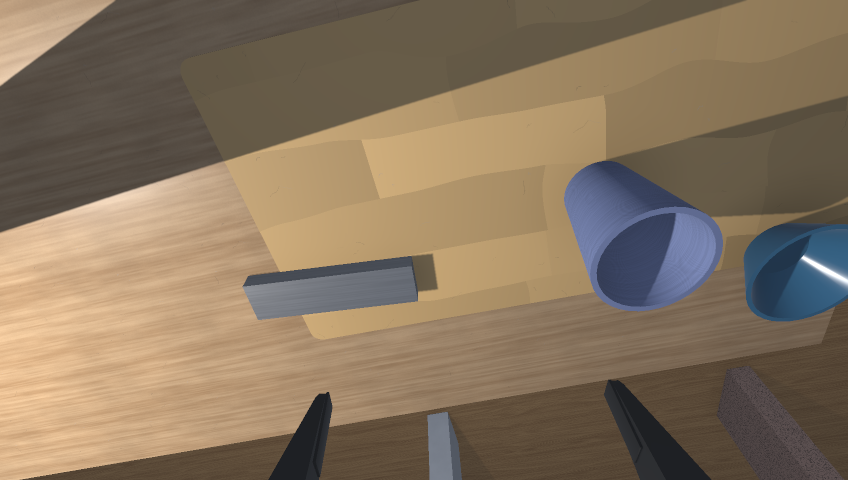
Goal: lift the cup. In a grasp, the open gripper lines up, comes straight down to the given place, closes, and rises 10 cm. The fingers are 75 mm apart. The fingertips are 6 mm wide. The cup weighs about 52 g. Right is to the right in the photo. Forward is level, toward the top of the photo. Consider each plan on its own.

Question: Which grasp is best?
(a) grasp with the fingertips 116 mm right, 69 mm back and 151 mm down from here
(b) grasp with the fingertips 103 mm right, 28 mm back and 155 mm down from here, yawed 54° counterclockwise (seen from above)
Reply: (b)
